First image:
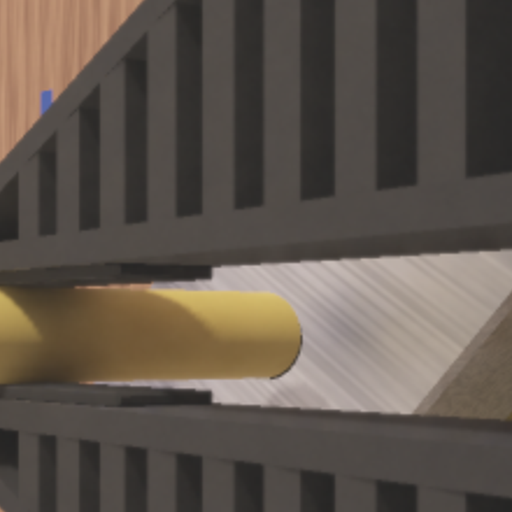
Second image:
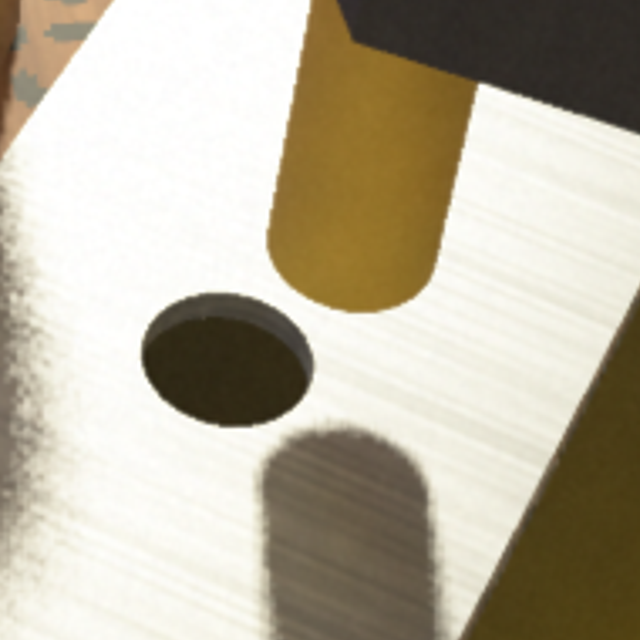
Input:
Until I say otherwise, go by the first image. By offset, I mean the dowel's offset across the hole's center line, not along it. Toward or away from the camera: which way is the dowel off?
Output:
Toward the camera
